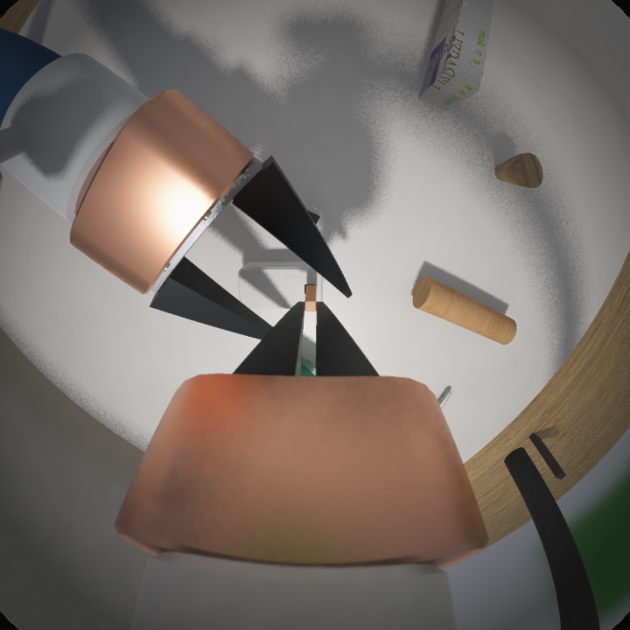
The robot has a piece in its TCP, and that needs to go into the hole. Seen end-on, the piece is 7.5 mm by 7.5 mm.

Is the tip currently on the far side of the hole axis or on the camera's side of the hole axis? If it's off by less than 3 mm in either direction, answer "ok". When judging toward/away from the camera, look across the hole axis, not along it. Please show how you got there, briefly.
Tip at (311, 289), hole at (309, 289)
Gap along the axis ≈ 0.1 mm
Pushed straight in, it lands at (311, 289)
Its miss has a component of 0.4 px away from the camera
Scale that way ≈ 1.26 px/mm
Offset = 0.4 / 1.26 = 0.3 mm
Final answer: ok
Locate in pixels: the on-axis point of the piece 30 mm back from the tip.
(310, 303)
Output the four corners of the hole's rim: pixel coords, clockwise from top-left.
(304, 284), (314, 284), (314, 294), (304, 294)
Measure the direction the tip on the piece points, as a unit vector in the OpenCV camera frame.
[0.01, -0.39, 0.92]
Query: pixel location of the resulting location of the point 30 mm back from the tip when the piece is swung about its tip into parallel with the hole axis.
(310, 303)
